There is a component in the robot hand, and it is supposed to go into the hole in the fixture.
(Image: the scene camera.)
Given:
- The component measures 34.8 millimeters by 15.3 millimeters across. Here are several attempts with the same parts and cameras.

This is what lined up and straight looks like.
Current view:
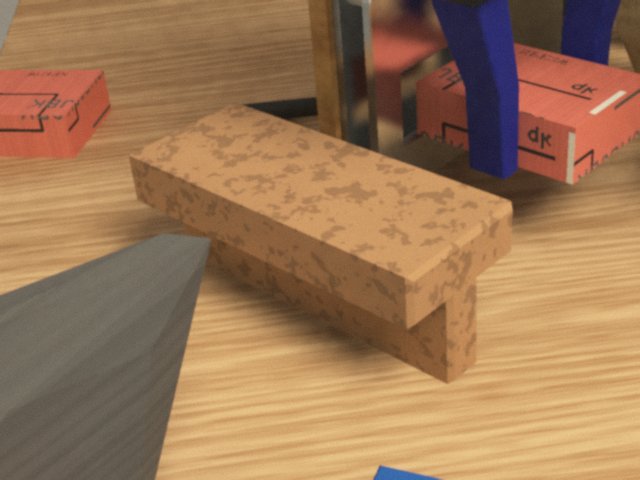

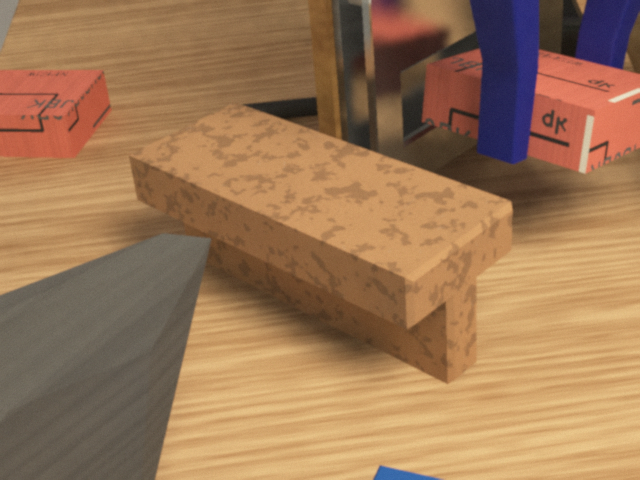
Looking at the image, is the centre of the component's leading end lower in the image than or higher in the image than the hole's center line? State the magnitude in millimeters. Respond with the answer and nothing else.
Higher, 1.8 mm

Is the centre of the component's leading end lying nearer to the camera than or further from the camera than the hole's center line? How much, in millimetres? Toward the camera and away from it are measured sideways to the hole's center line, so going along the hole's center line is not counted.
Nearer, 7.4 mm

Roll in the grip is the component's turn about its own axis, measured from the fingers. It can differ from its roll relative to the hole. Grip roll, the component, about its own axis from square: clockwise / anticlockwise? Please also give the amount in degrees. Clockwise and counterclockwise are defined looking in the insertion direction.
0 degrees

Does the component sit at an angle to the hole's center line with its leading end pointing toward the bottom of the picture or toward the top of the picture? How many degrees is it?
0 degrees

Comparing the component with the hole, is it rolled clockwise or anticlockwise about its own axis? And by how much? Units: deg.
Clockwise, 10 degrees

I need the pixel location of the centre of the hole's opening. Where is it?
(449, 83)

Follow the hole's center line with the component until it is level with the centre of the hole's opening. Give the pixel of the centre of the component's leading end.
(437, 72)

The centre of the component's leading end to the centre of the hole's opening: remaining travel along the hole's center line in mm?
9.2 mm

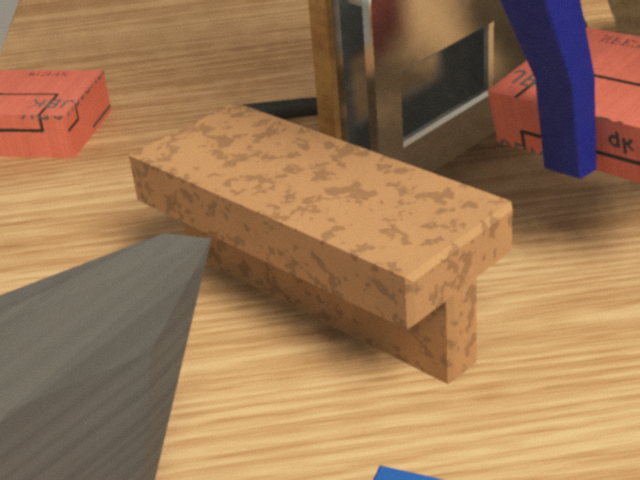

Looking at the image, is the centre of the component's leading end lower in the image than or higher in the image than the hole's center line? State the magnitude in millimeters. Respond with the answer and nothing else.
Higher, 6.1 mm

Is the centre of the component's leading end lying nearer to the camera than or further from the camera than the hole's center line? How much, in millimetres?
Nearer, 2.9 mm

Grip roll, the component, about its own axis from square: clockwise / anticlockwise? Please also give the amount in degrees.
Anticlockwise, 10 degrees

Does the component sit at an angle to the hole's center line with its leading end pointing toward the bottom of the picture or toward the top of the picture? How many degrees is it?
Down, 2 degrees

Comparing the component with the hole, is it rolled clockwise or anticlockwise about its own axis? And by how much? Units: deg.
Anticlockwise, 10 degrees

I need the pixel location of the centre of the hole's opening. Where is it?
(449, 83)

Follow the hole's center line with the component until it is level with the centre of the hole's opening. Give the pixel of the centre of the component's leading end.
(450, 60)

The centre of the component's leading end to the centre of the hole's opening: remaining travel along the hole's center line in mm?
27.5 mm

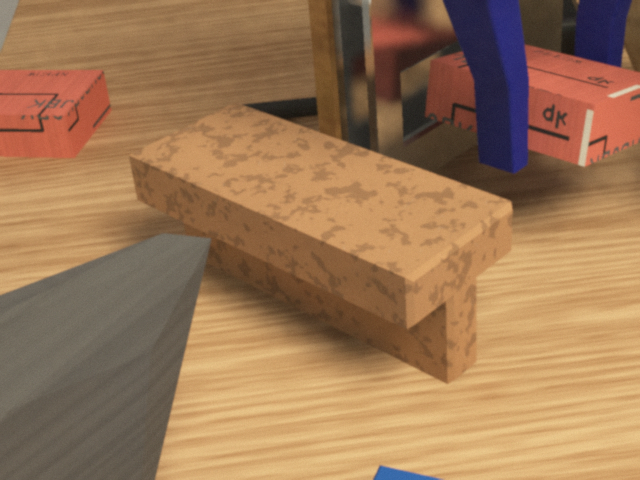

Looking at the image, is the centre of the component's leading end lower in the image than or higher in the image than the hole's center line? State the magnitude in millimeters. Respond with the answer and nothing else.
Higher, 2.8 mm

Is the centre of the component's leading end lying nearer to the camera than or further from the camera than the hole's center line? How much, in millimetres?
Nearer, 1.3 mm

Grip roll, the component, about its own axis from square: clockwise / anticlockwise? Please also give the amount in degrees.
Clockwise, 11 degrees

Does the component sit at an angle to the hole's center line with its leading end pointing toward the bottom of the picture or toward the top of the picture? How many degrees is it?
0 degrees

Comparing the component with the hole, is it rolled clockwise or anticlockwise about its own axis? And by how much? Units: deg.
Clockwise, 11 degrees

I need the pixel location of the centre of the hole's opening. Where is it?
(449, 83)

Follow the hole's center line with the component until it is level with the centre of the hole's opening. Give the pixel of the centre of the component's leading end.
(449, 72)

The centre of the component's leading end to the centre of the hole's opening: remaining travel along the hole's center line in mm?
5.8 mm

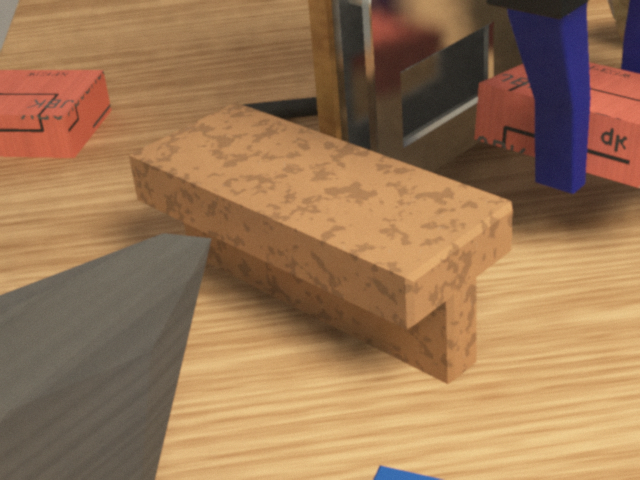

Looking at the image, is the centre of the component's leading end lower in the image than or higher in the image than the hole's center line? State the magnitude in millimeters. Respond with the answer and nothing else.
Higher, 1.5 mm

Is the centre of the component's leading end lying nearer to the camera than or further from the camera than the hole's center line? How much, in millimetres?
Further, 3.0 mm

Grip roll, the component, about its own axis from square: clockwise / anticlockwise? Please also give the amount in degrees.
Clockwise, 8 degrees

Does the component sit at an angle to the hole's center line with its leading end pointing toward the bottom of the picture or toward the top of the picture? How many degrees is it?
Down, 1 degree

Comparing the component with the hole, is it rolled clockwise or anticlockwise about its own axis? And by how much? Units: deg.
Clockwise, 8 degrees

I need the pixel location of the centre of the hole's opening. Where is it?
(449, 83)

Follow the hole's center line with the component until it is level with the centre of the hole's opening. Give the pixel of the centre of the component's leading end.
(456, 79)

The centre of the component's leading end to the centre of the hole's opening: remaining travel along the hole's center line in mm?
18.4 mm

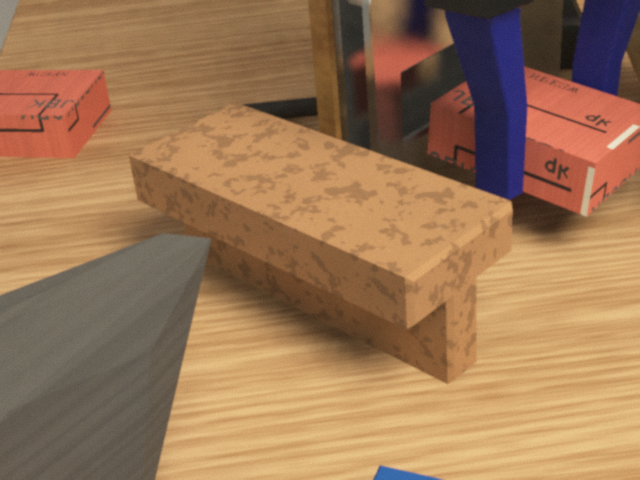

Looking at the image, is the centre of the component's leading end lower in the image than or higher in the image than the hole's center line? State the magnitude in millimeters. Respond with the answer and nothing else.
Lower, 4.7 mm

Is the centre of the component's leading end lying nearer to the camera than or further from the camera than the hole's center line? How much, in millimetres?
Further, 3.1 mm

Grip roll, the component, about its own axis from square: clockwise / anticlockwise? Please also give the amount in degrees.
Anticlockwise, 4 degrees

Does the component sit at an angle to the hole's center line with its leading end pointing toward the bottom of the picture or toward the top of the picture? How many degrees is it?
Up, 3 degrees

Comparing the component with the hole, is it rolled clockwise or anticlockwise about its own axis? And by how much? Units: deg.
Clockwise, 1 degree

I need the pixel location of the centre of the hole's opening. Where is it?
(449, 83)

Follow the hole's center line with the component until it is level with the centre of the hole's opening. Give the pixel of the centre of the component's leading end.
(450, 101)

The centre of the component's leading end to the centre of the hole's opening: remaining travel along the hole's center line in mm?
5.0 mm

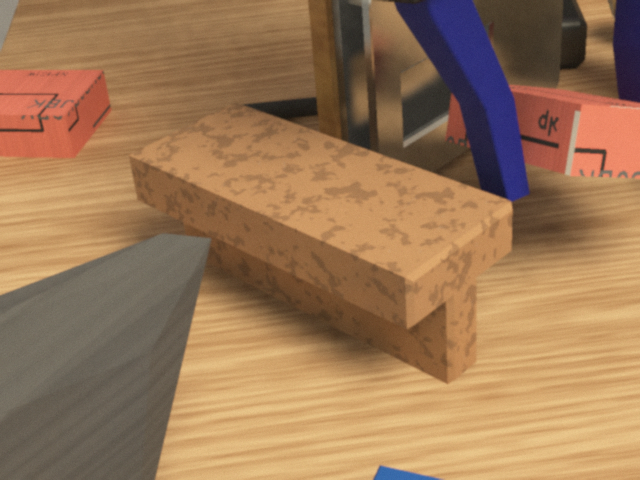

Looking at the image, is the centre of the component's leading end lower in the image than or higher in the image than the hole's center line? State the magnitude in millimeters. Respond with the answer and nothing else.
Lower, 3.9 mm

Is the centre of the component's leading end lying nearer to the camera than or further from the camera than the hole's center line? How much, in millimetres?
Nearer, 7.2 mm

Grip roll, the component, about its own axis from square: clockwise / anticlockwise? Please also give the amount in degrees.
Clockwise, 21 degrees

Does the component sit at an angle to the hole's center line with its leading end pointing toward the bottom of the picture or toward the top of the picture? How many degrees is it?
Down, 3 degrees

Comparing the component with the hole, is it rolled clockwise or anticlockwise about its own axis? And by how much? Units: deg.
Clockwise, 21 degrees

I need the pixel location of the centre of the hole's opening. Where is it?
(449, 83)

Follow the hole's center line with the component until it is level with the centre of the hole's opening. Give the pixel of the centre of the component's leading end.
(431, 92)

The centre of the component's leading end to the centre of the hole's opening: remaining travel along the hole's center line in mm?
23.9 mm
